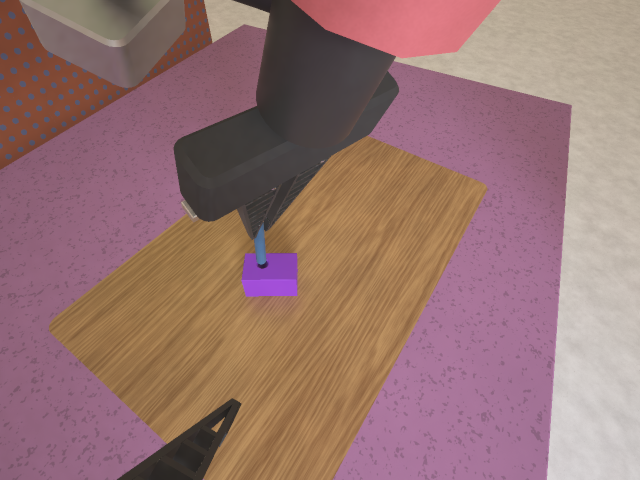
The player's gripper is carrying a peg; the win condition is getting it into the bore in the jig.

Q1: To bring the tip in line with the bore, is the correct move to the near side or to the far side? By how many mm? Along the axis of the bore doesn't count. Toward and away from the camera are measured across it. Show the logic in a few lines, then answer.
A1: Tip at (261, 260), bore at (262, 263)
Gap along the axis ≈ 5.5 mm
Pushed straight in, it lands at (262, 263)
Its miss has a component of 0.3 px to the far side
Scale that way ≈ 0.85 px/mm
Offset = 0.3 / 0.85 = 0.4 mm
Final answer: 0.4 mm to the near side
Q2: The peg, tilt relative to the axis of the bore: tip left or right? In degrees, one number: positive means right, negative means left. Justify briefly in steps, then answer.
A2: Tip at (261, 260)
30 mm back along its center line: (259, 242)
If it were straight, that would be at (257, 240)
The difference has a component of 1.5 px right
At about 1.15 px/mm, that's 1.5 / 1.15 = 1.3 mm
Its back end leans asin(1.3 / 30) = 2° that way, so its tip points left
Final answer: -2
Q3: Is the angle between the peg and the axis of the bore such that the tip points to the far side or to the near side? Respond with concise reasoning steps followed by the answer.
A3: Tip at (261, 260)
30 mm back along its center line: (259, 242)
If it were straight, that would be at (257, 240)
The difference has a component of 2.4 px to the near side
At about 0.89 px/mm, that's 2.4 / 0.89 = 2.7 mm
Its back end leans asin(2.7 / 30) = 5° that way, so its tip points to the far side
Final answer: far side
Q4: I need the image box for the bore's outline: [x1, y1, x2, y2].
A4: [257, 259, 267, 267]
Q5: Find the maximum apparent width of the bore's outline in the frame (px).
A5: 11
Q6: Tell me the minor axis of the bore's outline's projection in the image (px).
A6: 9
